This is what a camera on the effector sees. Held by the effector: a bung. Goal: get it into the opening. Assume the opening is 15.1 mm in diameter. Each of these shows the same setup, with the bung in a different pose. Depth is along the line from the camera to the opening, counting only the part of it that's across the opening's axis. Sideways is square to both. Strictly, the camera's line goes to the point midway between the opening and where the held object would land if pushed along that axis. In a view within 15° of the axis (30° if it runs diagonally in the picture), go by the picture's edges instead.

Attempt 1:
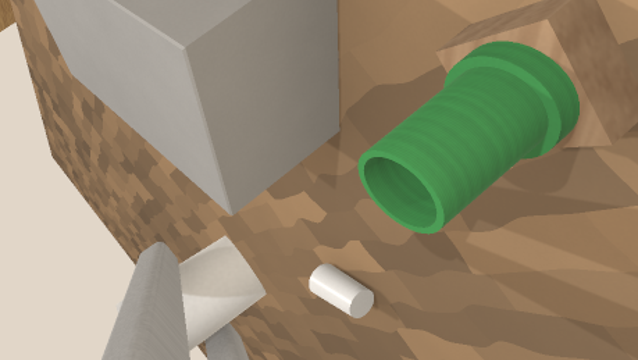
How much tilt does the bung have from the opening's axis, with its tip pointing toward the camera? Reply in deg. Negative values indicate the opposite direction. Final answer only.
8.8
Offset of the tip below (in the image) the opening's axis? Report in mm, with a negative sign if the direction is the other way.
-7.3

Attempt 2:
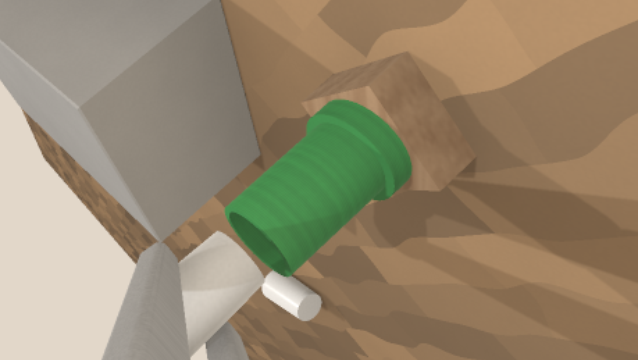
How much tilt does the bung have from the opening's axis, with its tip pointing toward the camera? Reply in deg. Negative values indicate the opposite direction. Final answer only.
0.0
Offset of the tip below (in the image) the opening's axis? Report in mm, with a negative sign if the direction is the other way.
0.0

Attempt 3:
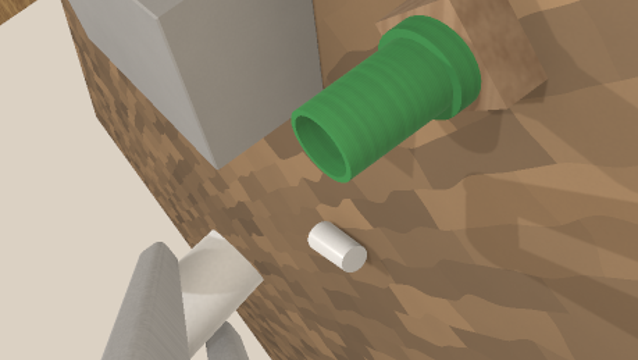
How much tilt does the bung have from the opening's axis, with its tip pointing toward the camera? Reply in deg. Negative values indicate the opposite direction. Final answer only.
2.7
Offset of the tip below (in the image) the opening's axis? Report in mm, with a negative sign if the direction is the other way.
7.4

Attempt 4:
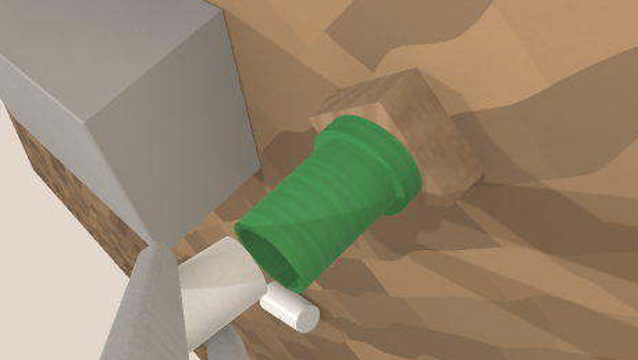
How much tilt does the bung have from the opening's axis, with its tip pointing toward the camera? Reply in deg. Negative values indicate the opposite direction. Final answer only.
-4.2
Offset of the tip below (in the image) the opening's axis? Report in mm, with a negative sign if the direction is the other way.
-1.9

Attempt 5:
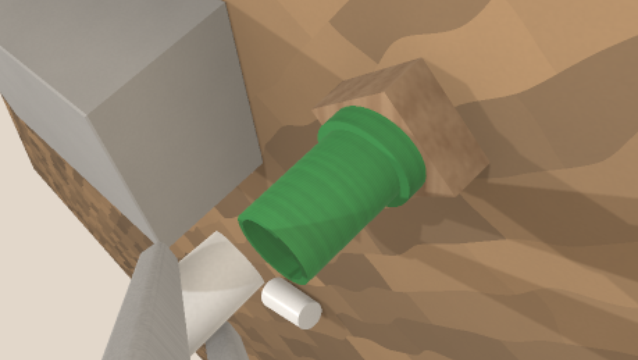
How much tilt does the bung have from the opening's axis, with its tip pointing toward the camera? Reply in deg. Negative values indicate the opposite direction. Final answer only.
6.9
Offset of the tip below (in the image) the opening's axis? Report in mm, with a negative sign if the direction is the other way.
-3.0

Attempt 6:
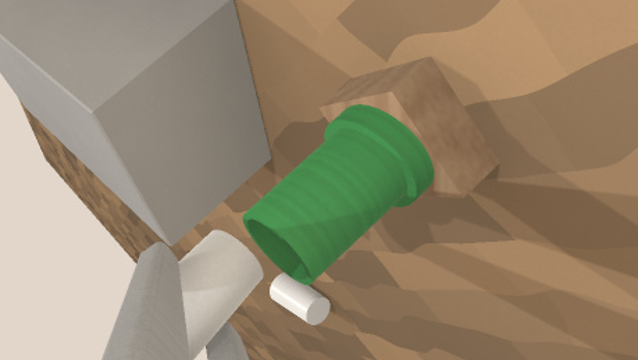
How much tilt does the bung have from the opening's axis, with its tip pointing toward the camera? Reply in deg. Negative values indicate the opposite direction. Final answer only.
-9.4
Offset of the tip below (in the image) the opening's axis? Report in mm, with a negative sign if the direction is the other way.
-4.2

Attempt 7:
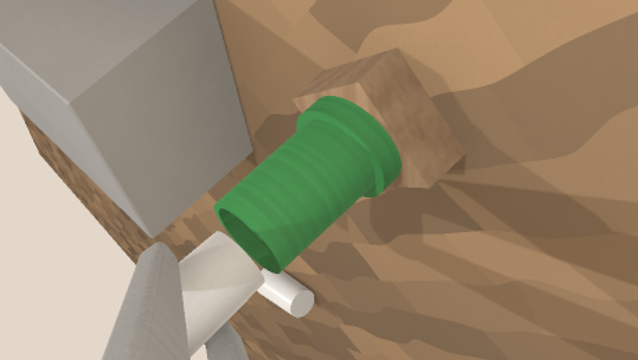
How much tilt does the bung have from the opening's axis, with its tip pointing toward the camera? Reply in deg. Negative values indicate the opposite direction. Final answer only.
0.0
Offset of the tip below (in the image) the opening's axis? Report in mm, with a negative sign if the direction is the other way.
1.8

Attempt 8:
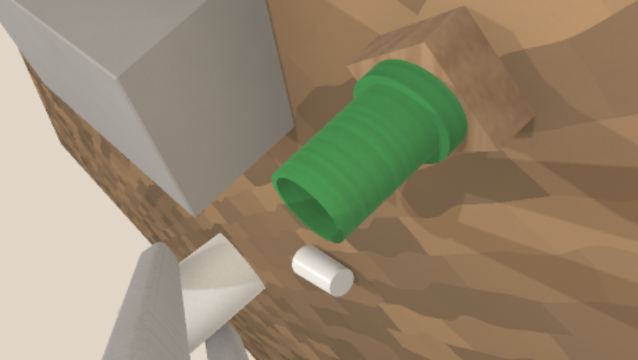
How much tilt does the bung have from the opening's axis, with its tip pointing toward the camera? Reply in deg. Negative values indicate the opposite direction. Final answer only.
5.2
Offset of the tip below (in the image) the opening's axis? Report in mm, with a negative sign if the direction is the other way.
-1.0
